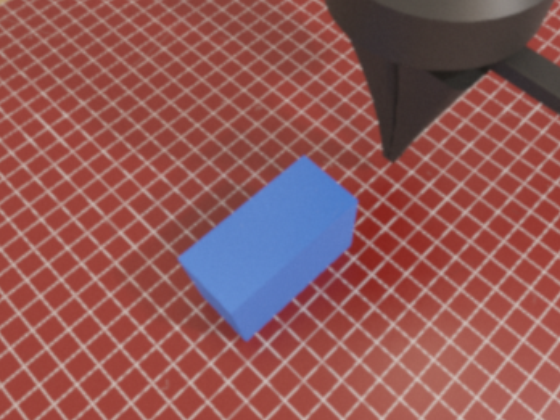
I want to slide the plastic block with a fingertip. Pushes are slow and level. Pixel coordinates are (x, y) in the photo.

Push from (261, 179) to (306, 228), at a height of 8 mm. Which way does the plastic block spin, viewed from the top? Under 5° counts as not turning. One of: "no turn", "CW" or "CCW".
CW
